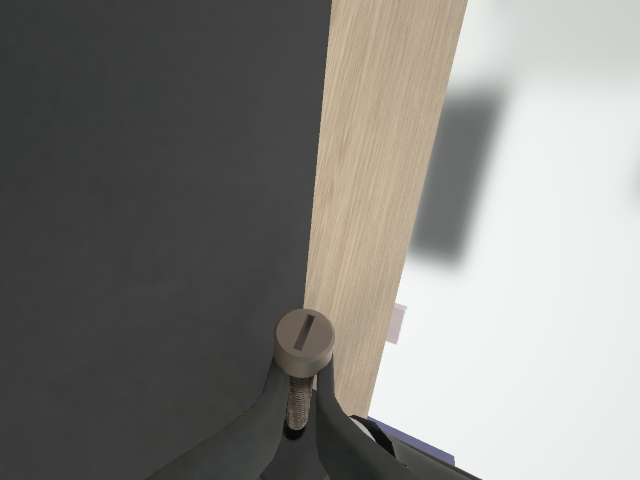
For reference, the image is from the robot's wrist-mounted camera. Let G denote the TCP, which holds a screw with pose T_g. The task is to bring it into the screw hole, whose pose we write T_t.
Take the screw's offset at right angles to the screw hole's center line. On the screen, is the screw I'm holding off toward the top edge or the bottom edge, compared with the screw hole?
top

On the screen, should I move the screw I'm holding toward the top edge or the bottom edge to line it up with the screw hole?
bottom

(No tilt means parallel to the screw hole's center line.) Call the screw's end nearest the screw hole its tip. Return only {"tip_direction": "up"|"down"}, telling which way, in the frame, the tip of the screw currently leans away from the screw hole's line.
{"tip_direction": "down"}

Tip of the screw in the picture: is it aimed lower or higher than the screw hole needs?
lower

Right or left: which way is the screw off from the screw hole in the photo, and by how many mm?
Right, 2.0 mm

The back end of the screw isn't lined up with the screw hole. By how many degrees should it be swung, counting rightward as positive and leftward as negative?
-3°
